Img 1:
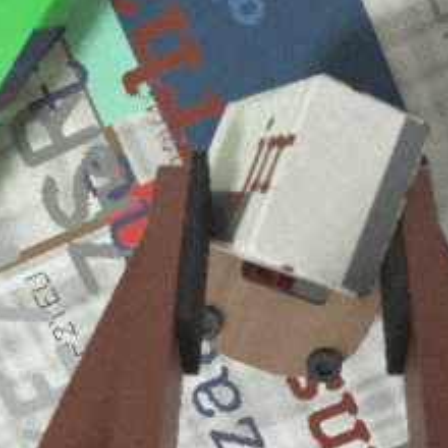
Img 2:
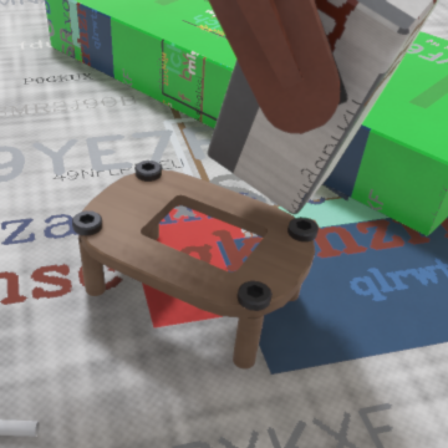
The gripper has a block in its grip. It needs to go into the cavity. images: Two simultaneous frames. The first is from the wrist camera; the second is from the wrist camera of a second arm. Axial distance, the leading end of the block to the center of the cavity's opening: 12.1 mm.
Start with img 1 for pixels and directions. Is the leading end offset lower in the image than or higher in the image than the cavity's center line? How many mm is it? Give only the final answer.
12 mm higher

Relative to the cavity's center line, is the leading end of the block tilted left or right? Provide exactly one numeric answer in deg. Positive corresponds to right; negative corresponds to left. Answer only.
-15

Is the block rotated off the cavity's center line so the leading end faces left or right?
Left

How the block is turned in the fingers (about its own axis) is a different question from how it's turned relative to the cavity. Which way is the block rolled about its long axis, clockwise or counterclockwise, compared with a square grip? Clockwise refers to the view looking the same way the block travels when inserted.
Clockwise

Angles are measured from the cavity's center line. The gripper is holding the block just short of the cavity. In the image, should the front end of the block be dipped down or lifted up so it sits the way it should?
up

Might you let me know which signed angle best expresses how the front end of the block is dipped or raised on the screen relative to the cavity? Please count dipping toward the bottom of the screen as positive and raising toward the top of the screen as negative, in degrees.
+11°

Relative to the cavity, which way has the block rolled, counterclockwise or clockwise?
Clockwise

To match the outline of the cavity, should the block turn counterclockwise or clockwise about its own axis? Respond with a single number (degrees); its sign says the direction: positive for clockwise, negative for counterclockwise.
-3

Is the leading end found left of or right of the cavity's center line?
Left

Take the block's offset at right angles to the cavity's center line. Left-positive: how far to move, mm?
-10 mm
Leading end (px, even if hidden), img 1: (247, 184)
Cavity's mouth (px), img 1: (305, 233)
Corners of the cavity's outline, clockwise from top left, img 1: (285, 155), (375, 190), (324, 308), (237, 276)
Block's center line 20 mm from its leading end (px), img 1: (283, 185)
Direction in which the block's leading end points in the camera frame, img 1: [-0.30, -0.05, 0.95]
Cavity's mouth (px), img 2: (204, 230)
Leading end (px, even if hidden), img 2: (269, 163)
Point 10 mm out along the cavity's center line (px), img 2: (206, 193)
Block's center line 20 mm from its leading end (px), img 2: (302, 93)
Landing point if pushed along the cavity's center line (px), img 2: (262, 209)
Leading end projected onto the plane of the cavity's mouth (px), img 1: (248, 169)

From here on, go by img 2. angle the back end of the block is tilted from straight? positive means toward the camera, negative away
+16°

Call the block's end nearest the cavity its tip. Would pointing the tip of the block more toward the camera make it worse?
No

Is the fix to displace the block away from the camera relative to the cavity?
No
